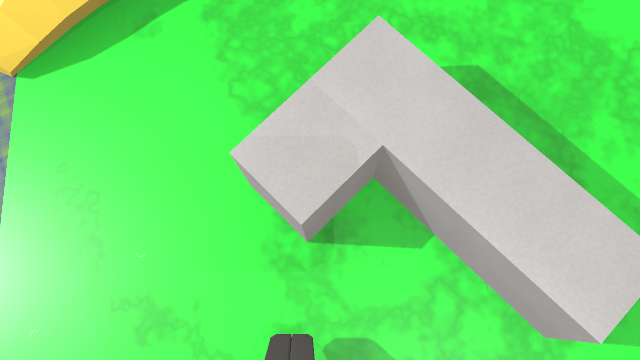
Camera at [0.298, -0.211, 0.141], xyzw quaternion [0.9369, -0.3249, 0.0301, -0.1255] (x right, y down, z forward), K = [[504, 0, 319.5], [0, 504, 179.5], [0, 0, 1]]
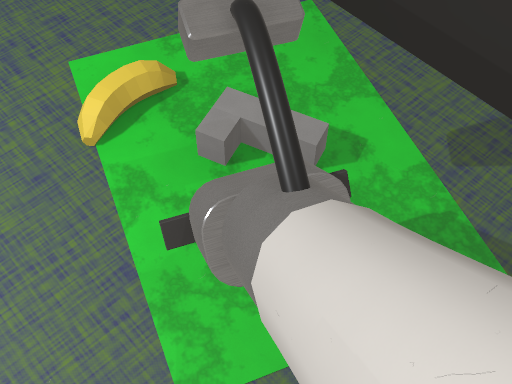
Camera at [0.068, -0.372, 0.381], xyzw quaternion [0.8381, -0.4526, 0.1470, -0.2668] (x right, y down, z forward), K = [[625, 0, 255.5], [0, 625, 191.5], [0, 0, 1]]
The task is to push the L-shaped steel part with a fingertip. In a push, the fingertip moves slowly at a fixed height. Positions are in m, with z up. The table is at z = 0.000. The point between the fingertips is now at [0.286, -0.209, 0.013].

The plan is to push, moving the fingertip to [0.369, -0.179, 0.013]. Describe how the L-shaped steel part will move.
It slides, and turns clockwise by about 35° (seen from above).
